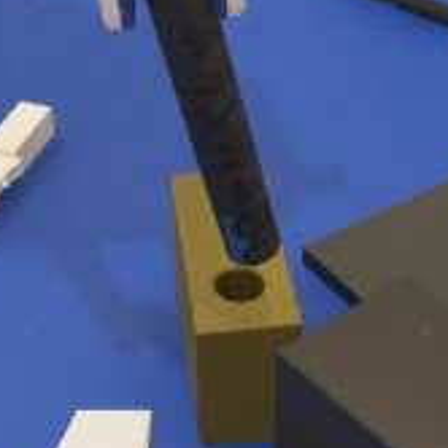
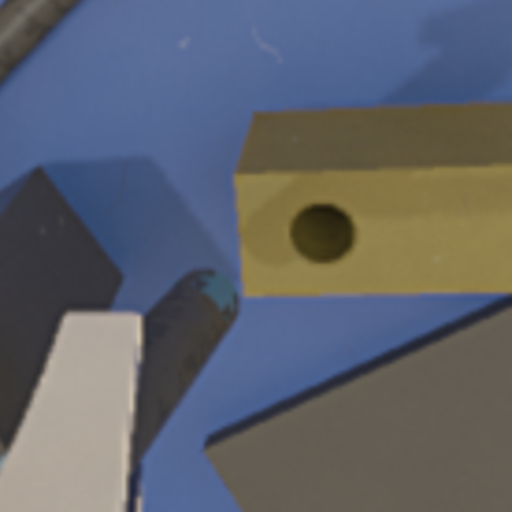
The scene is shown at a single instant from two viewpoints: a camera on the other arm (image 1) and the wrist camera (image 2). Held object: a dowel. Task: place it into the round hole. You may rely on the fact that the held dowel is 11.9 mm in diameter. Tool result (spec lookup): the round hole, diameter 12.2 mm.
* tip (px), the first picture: (253, 246)
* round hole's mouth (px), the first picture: (240, 283)
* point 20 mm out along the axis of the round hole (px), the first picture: (239, 219)
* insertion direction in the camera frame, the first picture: [0.02, 0.73, 0.69]
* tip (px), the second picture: (205, 303)
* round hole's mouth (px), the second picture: (322, 235)
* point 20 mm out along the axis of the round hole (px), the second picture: (317, 280)
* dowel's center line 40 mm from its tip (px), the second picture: (149, 370)
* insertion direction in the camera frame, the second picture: [0.12, -0.27, 0.95]
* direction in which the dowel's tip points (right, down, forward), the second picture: [0.19, -0.06, 0.98]
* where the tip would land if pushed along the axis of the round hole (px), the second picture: (223, 239)
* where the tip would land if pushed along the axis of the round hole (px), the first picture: (252, 336)

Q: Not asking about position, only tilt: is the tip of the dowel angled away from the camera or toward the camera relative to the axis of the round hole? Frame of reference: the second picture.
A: away

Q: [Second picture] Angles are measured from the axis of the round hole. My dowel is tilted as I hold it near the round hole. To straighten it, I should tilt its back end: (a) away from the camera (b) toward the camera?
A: a

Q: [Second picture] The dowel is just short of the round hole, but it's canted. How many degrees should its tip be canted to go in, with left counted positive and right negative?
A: +6°

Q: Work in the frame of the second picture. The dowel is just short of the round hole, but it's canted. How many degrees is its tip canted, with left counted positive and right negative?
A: -6°

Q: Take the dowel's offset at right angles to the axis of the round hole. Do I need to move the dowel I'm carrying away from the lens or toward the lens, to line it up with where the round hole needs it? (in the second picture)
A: I need to move it toward the lens.

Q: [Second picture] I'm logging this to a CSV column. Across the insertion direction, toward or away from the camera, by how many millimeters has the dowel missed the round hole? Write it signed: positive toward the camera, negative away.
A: -5.0

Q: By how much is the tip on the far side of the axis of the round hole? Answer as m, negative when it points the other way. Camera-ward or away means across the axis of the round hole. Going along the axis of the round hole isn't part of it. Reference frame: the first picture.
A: -0.0184

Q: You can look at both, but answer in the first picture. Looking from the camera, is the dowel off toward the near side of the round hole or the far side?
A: Near side
